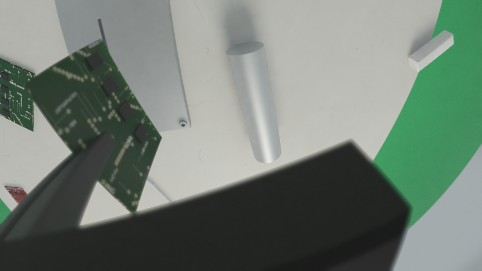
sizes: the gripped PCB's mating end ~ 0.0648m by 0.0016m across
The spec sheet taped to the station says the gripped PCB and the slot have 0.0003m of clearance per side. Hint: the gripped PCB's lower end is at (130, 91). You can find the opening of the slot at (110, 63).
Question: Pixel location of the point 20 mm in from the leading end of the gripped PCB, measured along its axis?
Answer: (115, 110)
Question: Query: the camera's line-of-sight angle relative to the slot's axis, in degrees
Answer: 29°
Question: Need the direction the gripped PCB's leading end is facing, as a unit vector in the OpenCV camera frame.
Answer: [-0.04, -0.59, 0.81]
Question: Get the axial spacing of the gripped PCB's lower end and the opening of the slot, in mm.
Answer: 41.2 mm
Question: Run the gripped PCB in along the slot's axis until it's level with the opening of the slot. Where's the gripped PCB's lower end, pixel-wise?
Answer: (146, 64)
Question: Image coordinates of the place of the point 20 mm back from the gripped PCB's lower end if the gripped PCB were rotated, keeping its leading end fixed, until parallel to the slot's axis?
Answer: (120, 111)
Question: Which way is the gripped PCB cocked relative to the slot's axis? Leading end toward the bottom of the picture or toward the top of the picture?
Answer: Down
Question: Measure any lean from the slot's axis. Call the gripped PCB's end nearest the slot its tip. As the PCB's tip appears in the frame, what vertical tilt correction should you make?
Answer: Tip tilted up
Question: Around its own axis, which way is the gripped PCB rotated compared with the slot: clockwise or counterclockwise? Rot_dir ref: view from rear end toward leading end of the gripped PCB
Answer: Counterclockwise
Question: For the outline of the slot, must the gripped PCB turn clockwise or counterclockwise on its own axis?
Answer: Clockwise
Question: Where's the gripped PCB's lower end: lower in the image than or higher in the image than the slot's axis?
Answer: Lower
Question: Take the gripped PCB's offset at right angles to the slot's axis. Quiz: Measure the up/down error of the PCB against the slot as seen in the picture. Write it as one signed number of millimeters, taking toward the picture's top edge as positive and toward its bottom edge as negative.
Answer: -5.7 mm
